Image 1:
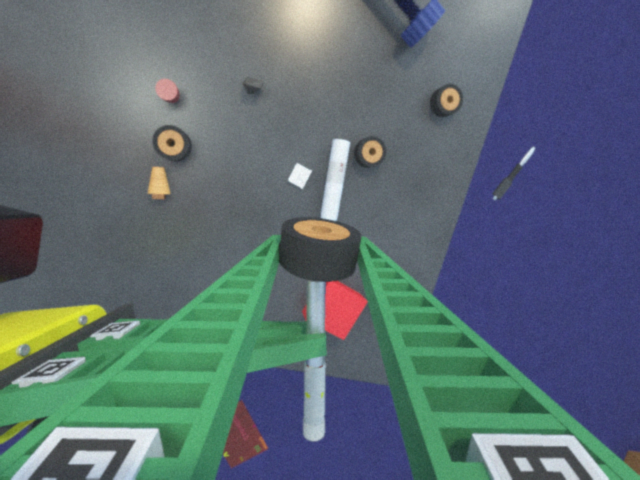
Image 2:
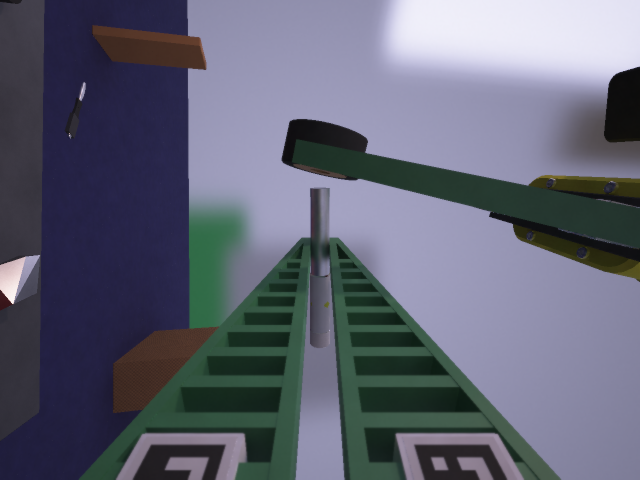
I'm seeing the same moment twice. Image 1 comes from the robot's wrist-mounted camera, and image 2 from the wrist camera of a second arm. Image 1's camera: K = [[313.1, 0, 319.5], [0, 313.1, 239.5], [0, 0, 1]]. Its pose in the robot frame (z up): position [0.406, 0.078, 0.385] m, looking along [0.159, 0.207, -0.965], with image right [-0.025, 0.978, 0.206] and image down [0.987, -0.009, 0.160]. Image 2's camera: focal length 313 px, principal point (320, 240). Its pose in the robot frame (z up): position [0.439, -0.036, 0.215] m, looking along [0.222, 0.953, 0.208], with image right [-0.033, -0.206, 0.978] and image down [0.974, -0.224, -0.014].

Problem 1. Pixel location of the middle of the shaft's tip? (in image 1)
(316, 279)
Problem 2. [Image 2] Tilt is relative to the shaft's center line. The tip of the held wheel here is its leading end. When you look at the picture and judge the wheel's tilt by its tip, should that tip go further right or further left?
The tip should go further right.
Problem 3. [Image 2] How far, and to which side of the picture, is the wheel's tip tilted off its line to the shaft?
13° to the left
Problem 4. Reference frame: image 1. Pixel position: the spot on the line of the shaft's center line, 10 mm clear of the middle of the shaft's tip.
(316, 258)
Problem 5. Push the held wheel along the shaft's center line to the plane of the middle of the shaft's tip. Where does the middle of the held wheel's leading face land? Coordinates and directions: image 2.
(319, 188)
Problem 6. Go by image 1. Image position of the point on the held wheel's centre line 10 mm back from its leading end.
(319, 244)
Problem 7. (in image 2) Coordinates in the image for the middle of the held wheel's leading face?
(319, 171)
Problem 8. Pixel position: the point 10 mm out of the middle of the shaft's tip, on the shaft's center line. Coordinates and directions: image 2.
(319, 165)
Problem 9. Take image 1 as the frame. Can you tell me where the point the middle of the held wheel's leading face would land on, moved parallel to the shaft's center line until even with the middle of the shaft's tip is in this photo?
(316, 279)
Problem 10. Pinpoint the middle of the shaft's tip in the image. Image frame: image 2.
(319, 188)
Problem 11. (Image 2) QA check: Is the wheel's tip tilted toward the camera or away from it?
The tip is tilted 7° toward the camera.
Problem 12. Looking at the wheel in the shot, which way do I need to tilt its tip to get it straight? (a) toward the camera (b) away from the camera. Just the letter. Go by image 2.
b
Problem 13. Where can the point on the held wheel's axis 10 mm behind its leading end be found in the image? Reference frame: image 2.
(324, 149)
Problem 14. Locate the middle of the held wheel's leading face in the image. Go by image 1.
(317, 264)
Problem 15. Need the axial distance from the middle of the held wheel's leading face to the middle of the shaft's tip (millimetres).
8
